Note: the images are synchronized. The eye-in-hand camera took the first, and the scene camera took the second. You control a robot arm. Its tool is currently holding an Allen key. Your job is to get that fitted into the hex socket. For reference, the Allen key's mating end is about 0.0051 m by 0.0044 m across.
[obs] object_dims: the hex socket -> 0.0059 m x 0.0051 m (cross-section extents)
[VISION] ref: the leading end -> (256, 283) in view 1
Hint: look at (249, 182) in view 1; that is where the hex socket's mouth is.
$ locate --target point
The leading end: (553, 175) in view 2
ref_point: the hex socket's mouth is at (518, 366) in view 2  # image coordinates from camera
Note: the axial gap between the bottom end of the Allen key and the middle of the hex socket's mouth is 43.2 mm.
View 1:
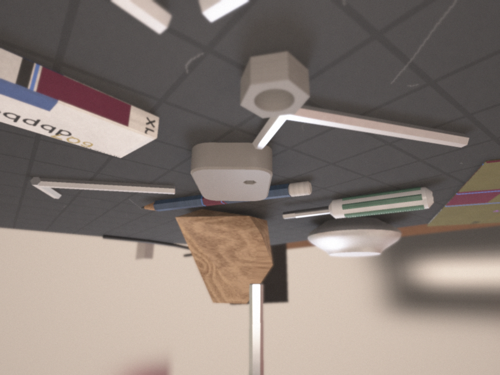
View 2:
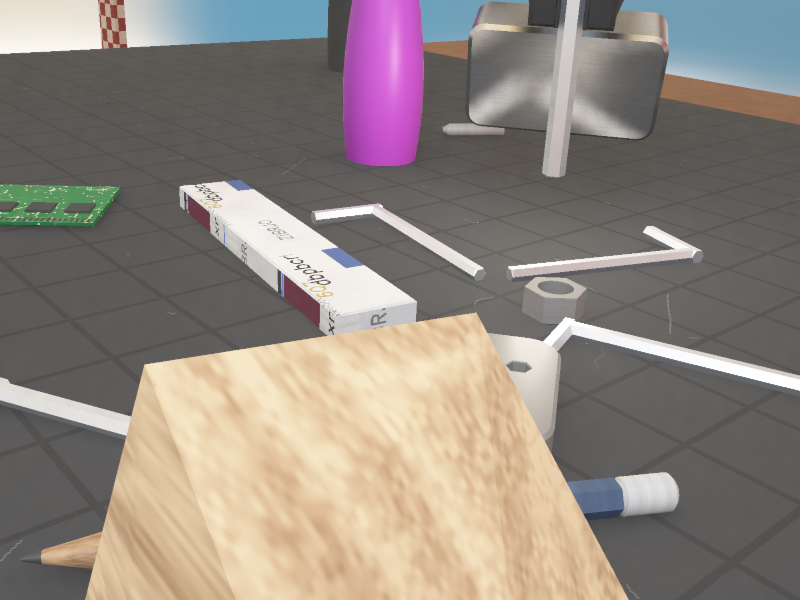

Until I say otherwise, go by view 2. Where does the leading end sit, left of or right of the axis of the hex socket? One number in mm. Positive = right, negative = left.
2.9
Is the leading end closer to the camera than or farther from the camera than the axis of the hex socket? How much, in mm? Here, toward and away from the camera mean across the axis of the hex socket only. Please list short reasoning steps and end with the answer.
View 2: leading end at (553, 175), hex socket at (518, 366)
View 1: leading end at (256, 283), hex socket at (249, 182)
Let g be the gap along the axis, d the offset away from view 2's camera, and s the offset to the right in view 2
s ≈ 2.9 mm
In view 2 it looks 43.4 mm out along the axis: 0.89 g + 0.45 d = 43.4
In view 1 it looks 37.6 mm out along the axis: 0.95 g - 0.31 d - 0.01 s = 37.6
Solving: g = 43.2 mm, d = 11.0 mm
Answer: 11.0 mm farther
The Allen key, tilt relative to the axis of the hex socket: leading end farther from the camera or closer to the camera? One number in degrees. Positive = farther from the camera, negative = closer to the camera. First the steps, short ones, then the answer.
If it were straight, the Allen key would be seen about 76° from end-on
It's seen about 76° from end-on
Its back end leans 76 - 76 = 0°
Answer: 0
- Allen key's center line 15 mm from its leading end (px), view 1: (256, 327)
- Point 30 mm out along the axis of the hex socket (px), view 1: (249, 250)
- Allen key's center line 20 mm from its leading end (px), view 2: (563, 85)
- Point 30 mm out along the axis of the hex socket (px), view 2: (532, 245)
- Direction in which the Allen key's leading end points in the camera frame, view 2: [-0.05, 0.92, 0.39]
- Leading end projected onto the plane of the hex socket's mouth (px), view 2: (533, 348)
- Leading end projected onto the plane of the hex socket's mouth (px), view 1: (256, 174)
